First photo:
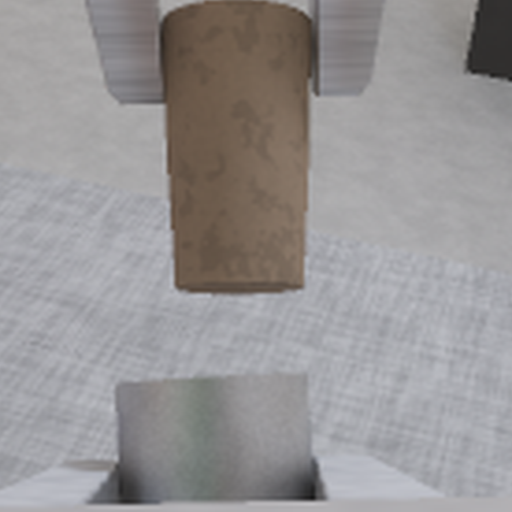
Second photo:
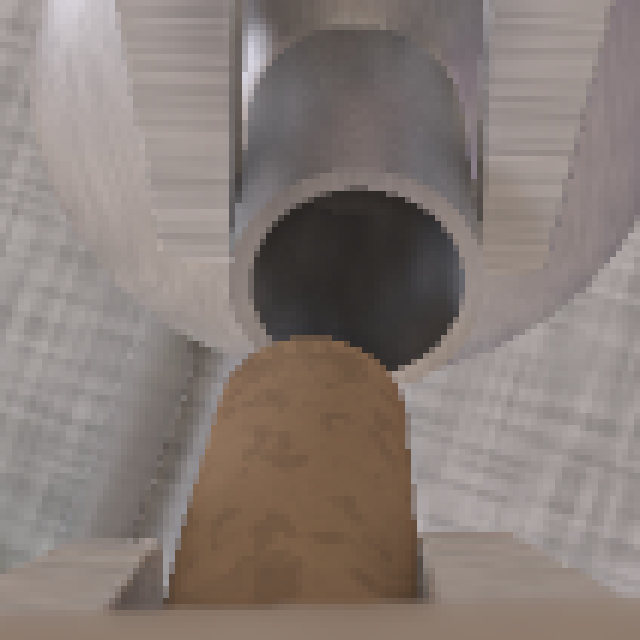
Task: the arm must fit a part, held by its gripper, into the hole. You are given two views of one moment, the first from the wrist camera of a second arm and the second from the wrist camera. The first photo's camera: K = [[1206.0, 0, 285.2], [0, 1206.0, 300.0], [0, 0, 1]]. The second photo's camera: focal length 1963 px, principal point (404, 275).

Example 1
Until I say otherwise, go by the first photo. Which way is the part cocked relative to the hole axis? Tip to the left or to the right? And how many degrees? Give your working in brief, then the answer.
Tip at (239, 288)
20 mm back along its center line: (237, 91)
If it were straight, that would be at (229, 91)
The difference has a component of 8.3 px to the right
At about 9.9 px/mm, that's 8.3 / 9.9 = 0.8 mm
Its back end leans asin(0.8 / 20) = 2° that way, so its tip points to the left
Final answer: Left, 2 degrees

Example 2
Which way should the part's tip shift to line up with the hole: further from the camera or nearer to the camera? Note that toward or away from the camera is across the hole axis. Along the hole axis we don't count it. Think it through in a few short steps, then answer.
The first photo: tip at (239, 288), hole at (211, 379)
The second photo: tip at (312, 417), hole at (357, 285)
Let g be the gap along the axis, d the offset away from the first photo's camera, and s the offset to the right in the first photo
s ≈ 3.1 mm
In the first photo it looks 8.9 mm out along the axis: 1.0 g - 0.03 d = 8.9
In the second photo it looks 9.0 mm out along the axis: 0.47 g + 0.88 d - 0.01 s = 9.0
Solving: g = 9.1 mm, d = 5.4 mm
Final answer: Nearer

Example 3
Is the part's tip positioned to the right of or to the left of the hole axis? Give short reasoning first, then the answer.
Tip at (239, 288), hole at (211, 379)
Gap along the axis ≈ 9.0 mm
Pushed straight in, it lands at (244, 378)
Its miss has a component of 32.6 px to the right
Scale that way ≈ 10.37 px/mm
Offset = 32.6 / 10.37 = 3.1 mm
Final answer: Right
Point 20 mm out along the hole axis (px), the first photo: (201, 170)
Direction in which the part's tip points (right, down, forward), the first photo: [0.01, 1.00, -0.09]
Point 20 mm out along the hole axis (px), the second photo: (359, 437)
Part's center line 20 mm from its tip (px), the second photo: (293, 597)
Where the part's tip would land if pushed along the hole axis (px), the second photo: (314, 351)
